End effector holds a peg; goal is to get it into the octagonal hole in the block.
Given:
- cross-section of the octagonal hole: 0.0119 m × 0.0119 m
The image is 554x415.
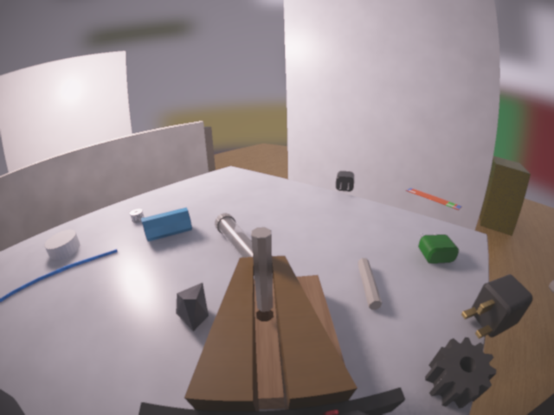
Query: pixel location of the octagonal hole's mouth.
x=264, y=314
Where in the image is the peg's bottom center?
x=265, y=305
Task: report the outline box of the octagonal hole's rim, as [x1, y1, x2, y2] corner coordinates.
[255, 308, 273, 321]
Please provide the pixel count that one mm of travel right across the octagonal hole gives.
1.5
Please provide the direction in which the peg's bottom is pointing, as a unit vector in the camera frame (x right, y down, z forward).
[0.00, 0.89, 0.46]
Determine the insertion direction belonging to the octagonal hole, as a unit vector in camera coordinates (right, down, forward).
[0.03, 0.91, 0.41]
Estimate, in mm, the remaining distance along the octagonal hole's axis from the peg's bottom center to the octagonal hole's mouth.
8.0 mm
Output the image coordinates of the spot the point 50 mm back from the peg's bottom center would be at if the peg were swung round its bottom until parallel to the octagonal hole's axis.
x=259, y=241
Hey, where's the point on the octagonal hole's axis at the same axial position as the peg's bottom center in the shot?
x=264, y=306
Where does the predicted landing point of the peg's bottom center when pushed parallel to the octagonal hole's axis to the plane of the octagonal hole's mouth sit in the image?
x=265, y=313
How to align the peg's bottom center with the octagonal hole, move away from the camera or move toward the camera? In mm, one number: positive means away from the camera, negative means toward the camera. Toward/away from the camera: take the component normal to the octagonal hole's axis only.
-1.0
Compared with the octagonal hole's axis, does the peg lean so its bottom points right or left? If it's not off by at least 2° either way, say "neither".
neither
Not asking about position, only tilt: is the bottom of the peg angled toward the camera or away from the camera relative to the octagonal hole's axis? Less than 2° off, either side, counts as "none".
Away
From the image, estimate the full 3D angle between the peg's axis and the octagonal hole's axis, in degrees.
3°
